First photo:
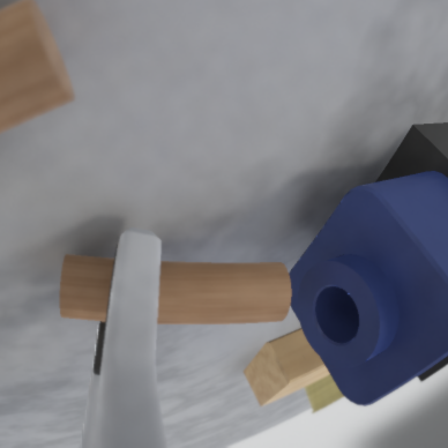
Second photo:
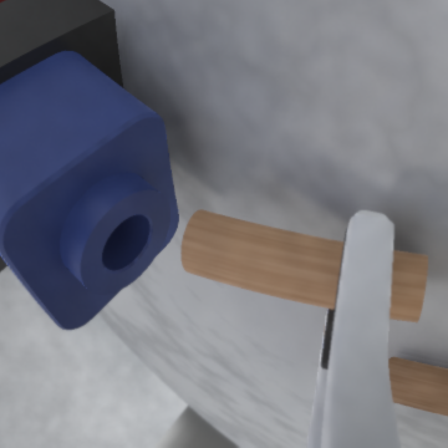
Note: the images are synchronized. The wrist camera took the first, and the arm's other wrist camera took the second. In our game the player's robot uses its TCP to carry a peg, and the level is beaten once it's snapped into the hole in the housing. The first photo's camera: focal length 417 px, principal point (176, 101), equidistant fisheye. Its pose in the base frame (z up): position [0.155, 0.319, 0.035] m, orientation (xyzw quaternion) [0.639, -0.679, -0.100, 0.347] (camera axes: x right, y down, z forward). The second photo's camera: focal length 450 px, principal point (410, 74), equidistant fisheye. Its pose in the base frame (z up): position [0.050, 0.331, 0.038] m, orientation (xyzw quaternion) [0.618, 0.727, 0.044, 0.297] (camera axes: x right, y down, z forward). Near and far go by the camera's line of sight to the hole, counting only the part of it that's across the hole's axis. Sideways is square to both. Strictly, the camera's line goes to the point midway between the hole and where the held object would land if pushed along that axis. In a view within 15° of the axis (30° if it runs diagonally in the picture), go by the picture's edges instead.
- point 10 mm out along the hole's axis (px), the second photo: (179, 287)
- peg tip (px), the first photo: (279, 291)
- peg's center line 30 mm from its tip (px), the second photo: (409, 287)
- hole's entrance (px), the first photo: (334, 315)
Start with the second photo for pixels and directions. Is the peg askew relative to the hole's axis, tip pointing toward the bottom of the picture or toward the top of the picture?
down
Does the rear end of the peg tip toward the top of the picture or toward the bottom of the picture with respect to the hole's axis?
up
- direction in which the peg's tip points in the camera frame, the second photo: [-0.99, -0.16, 0.00]
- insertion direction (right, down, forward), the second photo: [-0.89, -0.41, 0.19]
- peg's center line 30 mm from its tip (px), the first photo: (76, 287)
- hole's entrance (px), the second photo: (128, 244)
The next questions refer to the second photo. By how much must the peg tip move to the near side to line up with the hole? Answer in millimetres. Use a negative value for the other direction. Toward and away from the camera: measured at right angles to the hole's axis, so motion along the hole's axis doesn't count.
2.4
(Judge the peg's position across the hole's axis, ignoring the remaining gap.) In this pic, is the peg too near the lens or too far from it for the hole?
Too far
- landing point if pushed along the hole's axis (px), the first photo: (312, 281)
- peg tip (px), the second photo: (195, 241)
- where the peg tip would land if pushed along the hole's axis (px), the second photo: (161, 214)
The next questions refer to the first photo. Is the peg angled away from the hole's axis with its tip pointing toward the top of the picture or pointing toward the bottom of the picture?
down
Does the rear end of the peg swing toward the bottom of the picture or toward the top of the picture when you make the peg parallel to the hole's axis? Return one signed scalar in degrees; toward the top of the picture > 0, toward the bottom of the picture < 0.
-14.3
